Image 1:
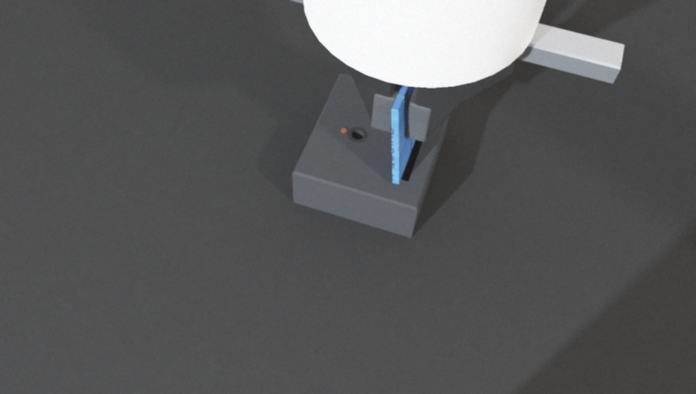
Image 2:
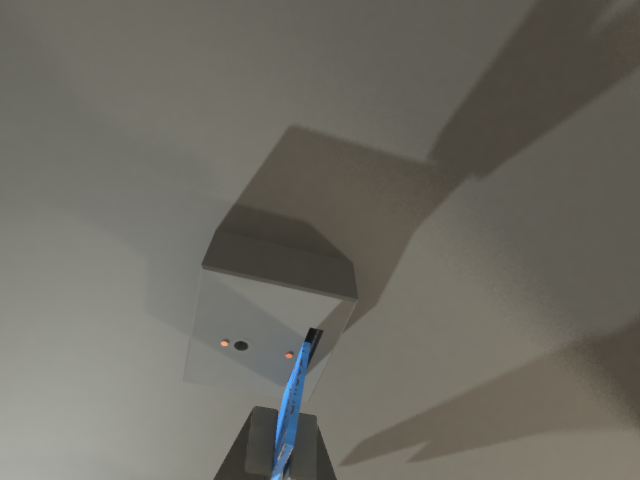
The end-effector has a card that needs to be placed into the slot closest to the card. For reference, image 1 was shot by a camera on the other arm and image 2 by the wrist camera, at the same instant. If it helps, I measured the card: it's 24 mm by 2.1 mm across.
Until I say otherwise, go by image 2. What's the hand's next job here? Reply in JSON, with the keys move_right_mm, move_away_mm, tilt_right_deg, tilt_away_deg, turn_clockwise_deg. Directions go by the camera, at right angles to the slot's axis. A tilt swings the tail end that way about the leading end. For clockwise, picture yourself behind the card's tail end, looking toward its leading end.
{"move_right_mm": 2.3, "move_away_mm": -4.2, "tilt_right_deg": 7, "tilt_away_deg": 5, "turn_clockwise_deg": 0}
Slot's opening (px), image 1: (412, 150)
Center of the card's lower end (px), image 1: (405, 157)
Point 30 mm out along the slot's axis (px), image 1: (424, 88)
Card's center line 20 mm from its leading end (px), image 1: (405, 113)
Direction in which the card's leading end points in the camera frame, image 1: [0.06, 0.65, 0.76]
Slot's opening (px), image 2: (304, 357)
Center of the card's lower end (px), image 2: (296, 369)
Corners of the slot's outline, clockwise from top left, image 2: (309, 327), (324, 330), (300, 384), (287, 382)
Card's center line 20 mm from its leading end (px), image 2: (285, 427)
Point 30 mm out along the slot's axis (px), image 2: (302, 460)
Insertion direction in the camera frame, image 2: [-0.01, -0.55, 0.84]
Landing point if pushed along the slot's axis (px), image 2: (296, 366)
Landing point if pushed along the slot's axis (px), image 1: (405, 159)
